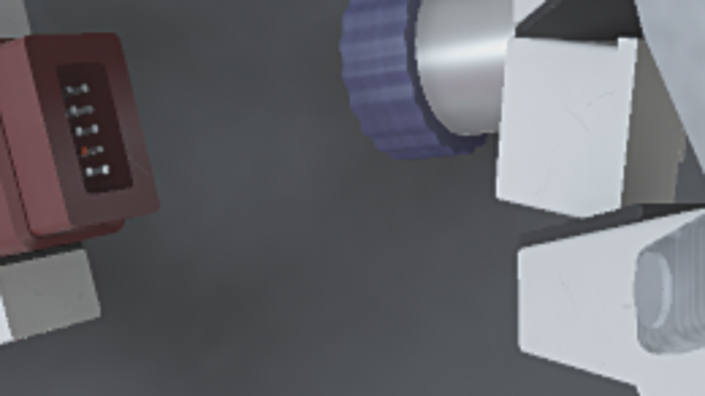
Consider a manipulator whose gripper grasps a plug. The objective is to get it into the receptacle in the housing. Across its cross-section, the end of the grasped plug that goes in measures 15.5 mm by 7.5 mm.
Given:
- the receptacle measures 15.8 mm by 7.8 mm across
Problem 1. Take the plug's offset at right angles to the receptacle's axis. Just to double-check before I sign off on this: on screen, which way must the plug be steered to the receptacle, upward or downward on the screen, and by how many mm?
Upward, 10 mm
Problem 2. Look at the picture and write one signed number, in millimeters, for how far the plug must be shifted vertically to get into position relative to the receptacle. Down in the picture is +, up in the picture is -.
-10 mm
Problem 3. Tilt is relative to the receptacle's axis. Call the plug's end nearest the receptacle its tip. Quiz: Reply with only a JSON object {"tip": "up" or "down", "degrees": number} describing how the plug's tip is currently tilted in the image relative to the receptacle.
{"tip": "up", "degrees": 15}
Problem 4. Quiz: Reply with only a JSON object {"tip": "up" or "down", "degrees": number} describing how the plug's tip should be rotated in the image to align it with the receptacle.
{"tip": "down", "degrees": 15}
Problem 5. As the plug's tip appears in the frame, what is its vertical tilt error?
Tip tilted up
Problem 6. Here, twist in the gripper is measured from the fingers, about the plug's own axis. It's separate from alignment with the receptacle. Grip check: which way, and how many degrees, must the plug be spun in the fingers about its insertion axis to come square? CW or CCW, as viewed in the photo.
CW 8°
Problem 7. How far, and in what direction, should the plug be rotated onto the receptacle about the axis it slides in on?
3 degrees counterclockwise
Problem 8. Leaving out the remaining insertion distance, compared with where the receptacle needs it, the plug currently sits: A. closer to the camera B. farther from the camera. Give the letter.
B
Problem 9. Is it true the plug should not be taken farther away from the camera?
Yes
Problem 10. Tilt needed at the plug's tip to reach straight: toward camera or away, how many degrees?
Toward, 16°
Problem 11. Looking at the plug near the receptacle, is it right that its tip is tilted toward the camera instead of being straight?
No
